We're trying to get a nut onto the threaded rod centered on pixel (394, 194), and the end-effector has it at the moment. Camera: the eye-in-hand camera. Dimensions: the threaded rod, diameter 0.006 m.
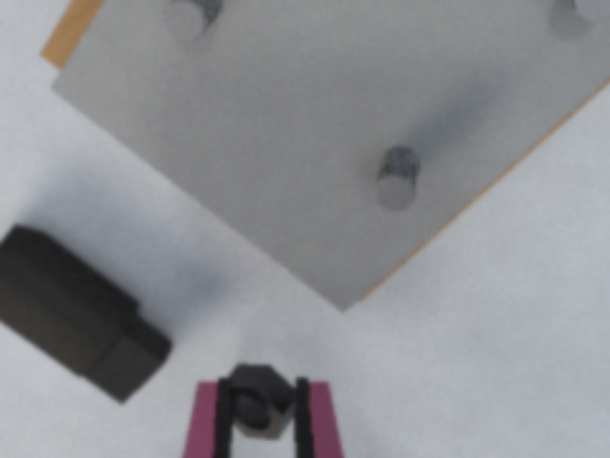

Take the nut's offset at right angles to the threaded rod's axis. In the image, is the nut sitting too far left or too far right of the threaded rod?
Left
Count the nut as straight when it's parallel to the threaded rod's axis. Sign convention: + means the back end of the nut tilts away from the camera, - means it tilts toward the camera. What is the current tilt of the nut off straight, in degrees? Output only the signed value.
+8
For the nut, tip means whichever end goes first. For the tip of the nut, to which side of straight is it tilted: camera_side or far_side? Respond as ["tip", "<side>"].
["tip", "camera_side"]
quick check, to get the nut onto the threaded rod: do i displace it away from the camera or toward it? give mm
toward the camera, 23.6 mm
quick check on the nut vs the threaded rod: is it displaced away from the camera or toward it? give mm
away from the camera, 23.6 mm
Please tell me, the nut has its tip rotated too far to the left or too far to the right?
Too far to the right.
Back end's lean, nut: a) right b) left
b
